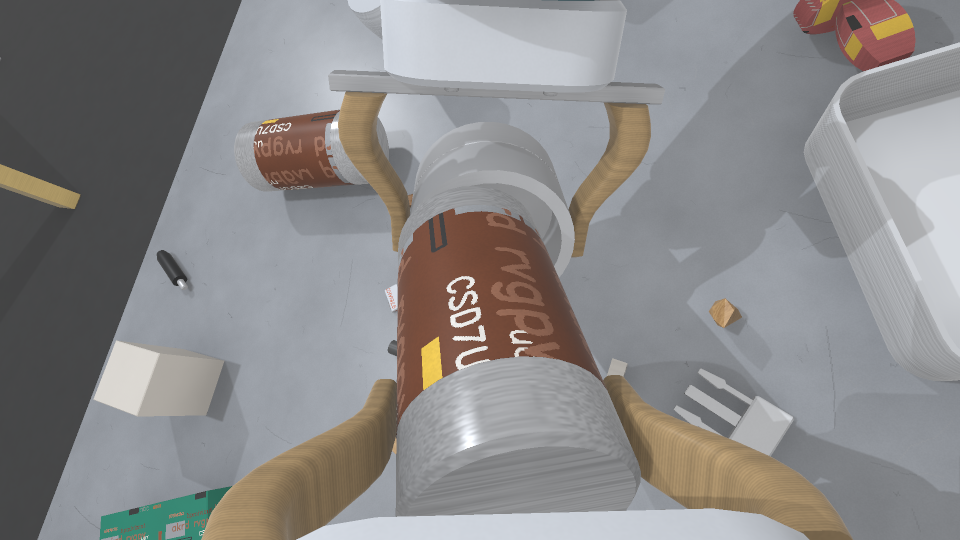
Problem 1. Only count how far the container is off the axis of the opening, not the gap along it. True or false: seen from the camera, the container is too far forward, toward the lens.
True
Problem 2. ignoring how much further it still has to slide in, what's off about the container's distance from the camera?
it's too close
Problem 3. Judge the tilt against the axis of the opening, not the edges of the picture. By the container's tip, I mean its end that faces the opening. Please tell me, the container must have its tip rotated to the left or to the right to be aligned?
To the right.
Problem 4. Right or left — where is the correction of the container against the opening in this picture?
Right
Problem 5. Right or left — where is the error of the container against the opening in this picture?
Left
